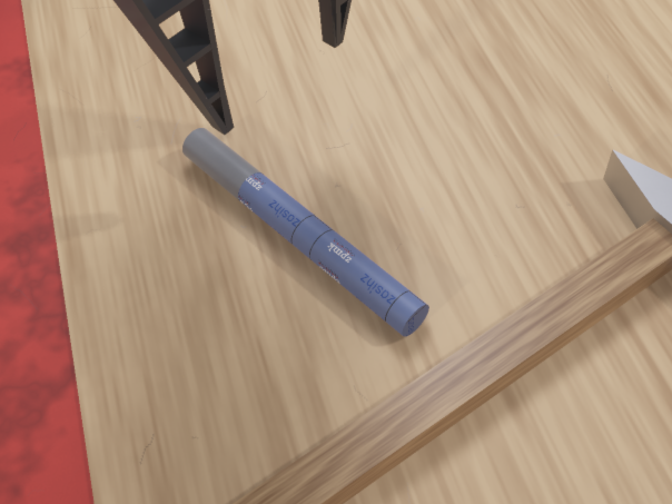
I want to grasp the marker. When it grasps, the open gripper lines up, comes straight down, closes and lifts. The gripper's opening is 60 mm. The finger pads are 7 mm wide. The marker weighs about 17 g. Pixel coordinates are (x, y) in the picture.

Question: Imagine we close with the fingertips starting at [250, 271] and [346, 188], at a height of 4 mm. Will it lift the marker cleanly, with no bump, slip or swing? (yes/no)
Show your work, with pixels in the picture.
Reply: Way in: clear.
The fingers overlap it by 12 mm from their tips.
Width at the pads: 15 mm
Once gripped, the pads press on it head-on.
Weight: about 17 g
Center of mass: [296, 224], 1 mm horizontally from the middle of where it's gripped
The pads can hold that.
Answer: yes
